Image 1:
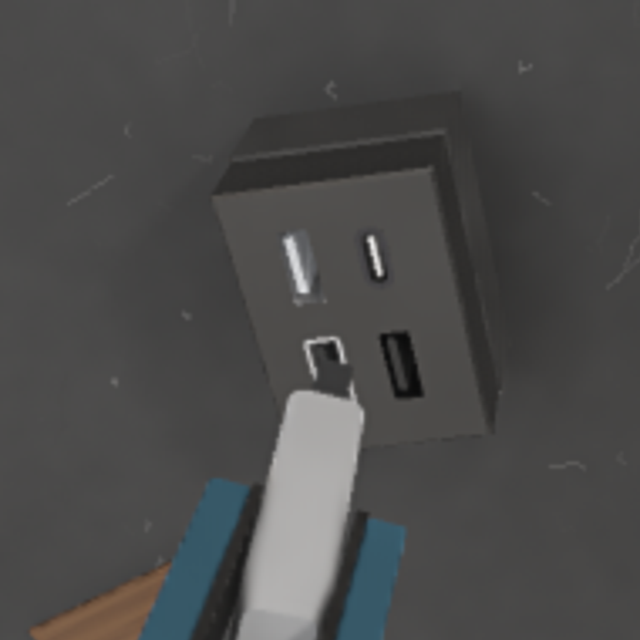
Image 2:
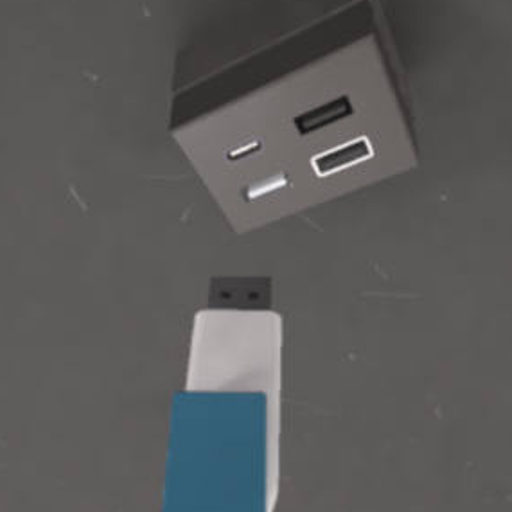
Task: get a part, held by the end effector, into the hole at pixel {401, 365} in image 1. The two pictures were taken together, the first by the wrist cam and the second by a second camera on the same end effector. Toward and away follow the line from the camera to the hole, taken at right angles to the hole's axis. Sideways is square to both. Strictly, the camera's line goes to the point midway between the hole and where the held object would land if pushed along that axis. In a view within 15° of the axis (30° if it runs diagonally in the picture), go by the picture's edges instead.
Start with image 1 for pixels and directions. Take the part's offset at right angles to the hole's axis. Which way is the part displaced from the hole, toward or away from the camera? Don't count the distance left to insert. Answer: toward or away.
toward

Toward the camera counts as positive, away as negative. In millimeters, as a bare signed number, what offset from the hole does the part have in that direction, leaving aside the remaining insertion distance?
17

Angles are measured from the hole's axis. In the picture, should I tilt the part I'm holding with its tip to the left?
No

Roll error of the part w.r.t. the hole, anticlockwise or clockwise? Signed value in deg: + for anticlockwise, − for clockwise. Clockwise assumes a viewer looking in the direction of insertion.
-26

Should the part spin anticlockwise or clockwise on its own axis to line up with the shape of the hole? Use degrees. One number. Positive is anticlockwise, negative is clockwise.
26

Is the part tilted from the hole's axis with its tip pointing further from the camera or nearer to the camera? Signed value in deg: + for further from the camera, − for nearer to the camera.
2

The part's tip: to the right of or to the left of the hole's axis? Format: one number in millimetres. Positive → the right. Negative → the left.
-9
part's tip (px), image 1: (327, 399)
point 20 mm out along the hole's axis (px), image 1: (384, 428)
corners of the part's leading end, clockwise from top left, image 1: (319, 356), (353, 364), (334, 440), (301, 432)
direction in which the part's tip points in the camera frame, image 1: [-0.07, -0.54, 0.84]
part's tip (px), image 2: (241, 284)
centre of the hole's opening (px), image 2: (323, 115)
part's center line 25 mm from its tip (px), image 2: (234, 378)
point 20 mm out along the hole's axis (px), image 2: (327, 173)
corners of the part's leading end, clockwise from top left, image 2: (210, 275), (271, 276), (271, 293), (211, 292)
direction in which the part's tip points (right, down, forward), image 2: [0.11, -0.78, 0.62]
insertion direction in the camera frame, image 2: [0.08, -0.82, 0.57]
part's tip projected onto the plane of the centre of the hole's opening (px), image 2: (245, 149)
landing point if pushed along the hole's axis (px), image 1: (376, 260)

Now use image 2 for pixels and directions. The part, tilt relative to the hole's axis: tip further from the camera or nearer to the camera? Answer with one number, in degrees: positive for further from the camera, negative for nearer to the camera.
4

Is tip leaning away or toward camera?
away
